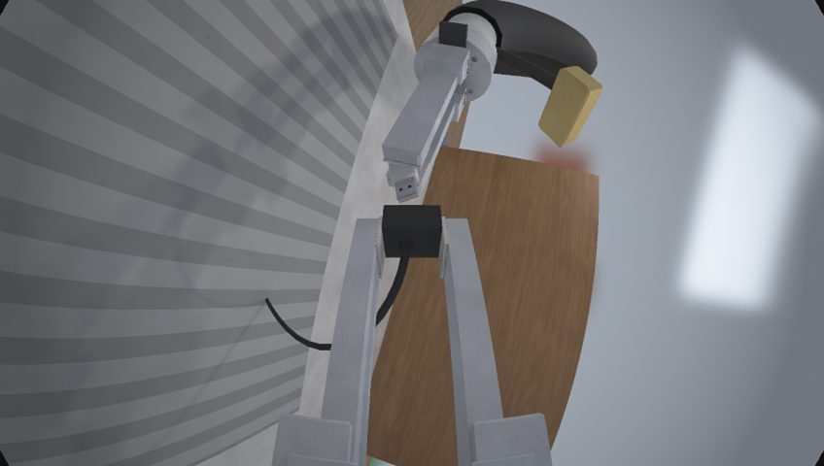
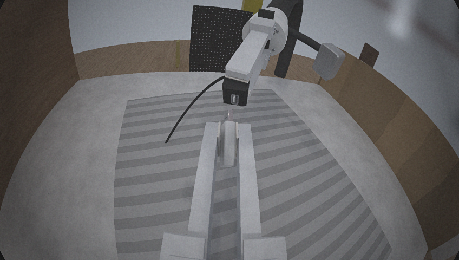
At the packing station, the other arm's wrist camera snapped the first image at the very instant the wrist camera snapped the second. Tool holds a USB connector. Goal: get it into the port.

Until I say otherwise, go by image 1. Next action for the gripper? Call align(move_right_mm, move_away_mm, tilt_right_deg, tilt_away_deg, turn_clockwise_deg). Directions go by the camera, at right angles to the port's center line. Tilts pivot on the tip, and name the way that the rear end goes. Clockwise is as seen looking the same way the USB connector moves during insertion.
align(-0.7, -3.0, 9, 9, -21)
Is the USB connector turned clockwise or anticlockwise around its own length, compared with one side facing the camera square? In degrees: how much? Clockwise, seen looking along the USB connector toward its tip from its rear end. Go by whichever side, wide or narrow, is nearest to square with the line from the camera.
15° clockwise
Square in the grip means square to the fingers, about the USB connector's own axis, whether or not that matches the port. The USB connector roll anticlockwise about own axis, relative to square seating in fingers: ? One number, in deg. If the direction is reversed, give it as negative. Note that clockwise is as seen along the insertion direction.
-19
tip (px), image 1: (408,198)
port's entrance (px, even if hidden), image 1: (406,217)
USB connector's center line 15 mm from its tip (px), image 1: (404,177)
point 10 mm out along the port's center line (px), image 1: (406,203)
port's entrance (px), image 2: (234,99)
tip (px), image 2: (228,112)
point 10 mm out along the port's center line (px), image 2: (233,107)
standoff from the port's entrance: 0.0167 m
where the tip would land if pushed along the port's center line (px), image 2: (231,98)
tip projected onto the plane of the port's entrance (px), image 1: (407,221)
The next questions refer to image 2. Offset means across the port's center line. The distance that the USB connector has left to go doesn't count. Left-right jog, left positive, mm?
-3.0 mm
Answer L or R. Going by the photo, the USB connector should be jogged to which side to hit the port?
R
